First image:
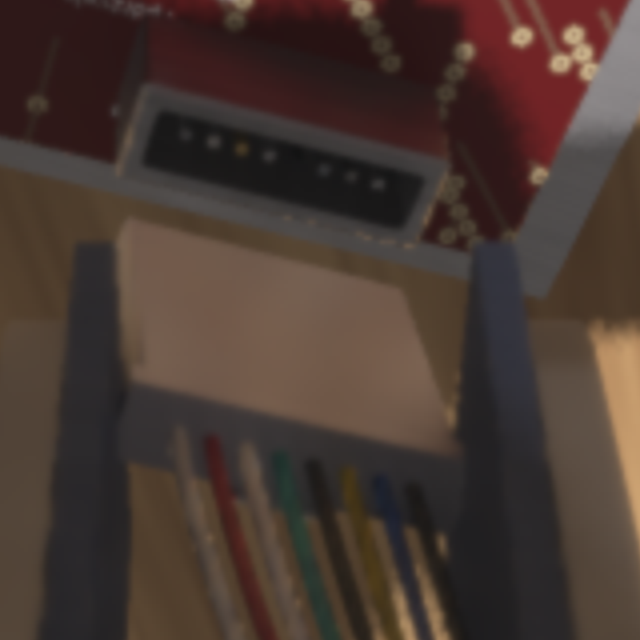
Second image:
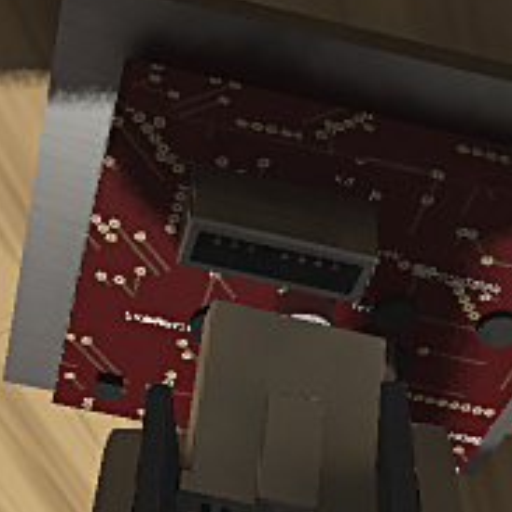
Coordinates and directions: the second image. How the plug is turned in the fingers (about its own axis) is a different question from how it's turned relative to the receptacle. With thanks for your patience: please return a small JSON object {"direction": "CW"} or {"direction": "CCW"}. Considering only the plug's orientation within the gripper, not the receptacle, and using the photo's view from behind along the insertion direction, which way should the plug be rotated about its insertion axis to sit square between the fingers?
{"direction": "CCW"}
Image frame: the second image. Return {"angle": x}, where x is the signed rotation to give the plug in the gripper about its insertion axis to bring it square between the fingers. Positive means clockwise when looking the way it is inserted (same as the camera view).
{"angle": -18}
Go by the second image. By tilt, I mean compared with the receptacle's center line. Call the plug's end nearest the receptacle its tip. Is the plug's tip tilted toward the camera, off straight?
Yes.
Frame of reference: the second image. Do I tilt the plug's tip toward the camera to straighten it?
No.
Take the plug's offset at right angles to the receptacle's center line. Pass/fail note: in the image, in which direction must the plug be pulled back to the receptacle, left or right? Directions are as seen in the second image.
Left
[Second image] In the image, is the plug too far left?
No
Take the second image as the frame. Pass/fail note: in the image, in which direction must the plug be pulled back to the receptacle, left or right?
Left
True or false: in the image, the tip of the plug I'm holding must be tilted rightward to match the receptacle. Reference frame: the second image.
False
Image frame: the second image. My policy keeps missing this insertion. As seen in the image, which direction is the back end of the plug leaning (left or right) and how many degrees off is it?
Left, 4 degrees
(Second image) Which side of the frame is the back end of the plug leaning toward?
Left
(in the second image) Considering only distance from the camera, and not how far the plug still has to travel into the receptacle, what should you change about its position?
Move it farther from the camera
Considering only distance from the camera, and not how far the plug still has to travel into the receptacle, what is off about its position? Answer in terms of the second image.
It is too close to the camera
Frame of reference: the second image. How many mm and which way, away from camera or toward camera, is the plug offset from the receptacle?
1.2 mm toward the camera.
